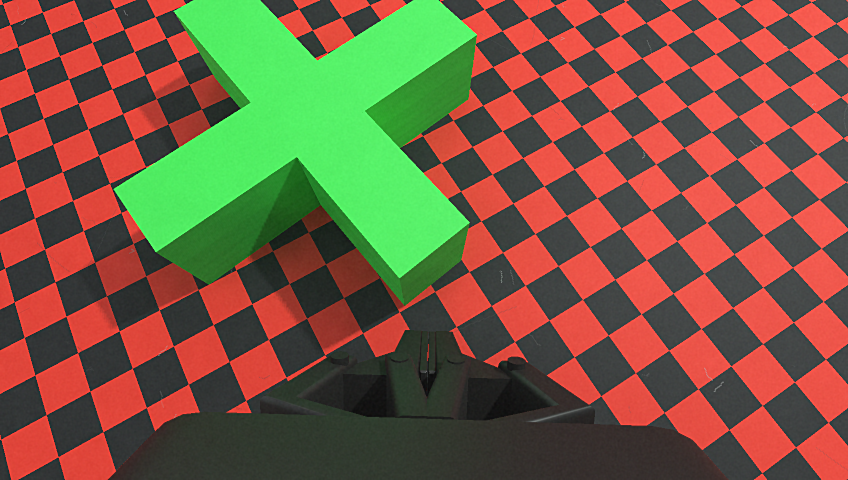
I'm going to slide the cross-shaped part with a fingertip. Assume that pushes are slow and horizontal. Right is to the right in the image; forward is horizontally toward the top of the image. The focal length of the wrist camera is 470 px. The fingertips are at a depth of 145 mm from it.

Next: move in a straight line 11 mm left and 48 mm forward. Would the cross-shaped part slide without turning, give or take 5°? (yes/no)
no

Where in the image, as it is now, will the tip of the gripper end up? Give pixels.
(394, 219)

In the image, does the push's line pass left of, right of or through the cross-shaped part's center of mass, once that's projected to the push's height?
Right of it
